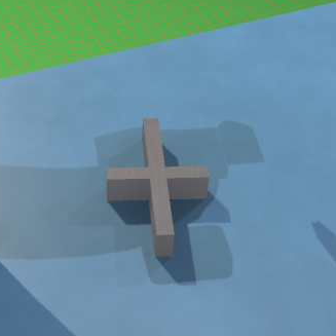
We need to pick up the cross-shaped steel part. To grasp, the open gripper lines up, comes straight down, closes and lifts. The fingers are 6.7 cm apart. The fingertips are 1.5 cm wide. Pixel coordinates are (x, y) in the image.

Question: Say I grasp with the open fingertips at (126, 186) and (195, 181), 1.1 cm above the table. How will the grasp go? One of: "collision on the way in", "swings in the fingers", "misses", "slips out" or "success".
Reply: collision on the way in
